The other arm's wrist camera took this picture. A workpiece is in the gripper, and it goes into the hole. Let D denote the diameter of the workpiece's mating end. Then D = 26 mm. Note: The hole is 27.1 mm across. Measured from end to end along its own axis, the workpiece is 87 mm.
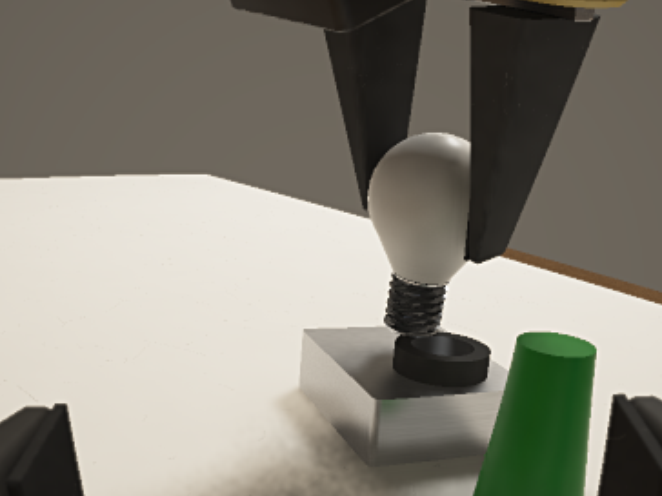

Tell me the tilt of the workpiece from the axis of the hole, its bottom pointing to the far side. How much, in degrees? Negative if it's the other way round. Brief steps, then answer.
If it were straight, the workpiece would be seen about 74° from end-on
It's seen about 66° from end-on
Its back end leans 74 - 66 = 8° to the near side, so its bottom points to the far side
So: 8
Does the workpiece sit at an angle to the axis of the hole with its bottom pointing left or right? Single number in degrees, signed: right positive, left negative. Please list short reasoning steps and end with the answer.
Bottom at (411, 326)
50 mm back along its center line: (431, 219)
If it were straight, that would be at (423, 215)
The difference has a component of 8.7 px right
At about 2.35 px/mm, that's 8.7 / 2.35 = 3.7 mm
Its back end leans asin(3.7 / 50) = 4° that way, so its bottom points left
So: -4
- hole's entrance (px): (443, 345)
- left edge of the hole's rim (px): (411, 341)
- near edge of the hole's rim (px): (442, 355)
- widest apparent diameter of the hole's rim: 63 px
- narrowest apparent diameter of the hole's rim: 19 px
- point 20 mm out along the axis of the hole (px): (448, 300)
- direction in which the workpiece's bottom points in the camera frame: [-0.14, 0.92, 0.38]
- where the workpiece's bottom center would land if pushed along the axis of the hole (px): (410, 330)
